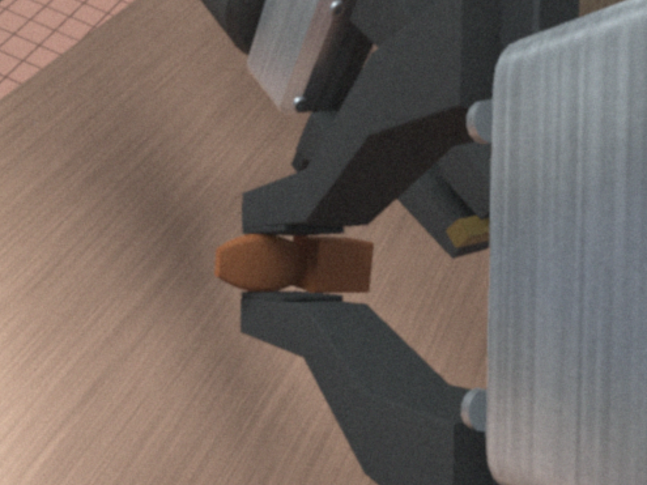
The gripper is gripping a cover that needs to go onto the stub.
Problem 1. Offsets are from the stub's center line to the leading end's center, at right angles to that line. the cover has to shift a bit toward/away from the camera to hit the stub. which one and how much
toward, 2.6 mm
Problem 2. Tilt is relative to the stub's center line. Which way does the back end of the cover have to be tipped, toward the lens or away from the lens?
Toward the lens
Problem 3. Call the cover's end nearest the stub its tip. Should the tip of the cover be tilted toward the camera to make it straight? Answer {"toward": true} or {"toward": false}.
{"toward": false}
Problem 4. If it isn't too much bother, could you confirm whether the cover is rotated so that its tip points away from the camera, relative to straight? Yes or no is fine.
No
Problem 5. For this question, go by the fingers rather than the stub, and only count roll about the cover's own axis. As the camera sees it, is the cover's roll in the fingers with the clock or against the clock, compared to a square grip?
with the clock
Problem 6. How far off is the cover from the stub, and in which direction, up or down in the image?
2.0 mm down
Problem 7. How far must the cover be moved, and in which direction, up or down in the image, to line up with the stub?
2.0 mm up
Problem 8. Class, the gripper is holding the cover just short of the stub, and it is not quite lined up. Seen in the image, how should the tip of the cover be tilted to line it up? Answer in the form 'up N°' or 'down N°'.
up 11°
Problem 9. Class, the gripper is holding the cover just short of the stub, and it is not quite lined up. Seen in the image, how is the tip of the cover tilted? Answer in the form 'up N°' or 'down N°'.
down 11°
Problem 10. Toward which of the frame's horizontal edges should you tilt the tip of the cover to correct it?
Toward the top edge
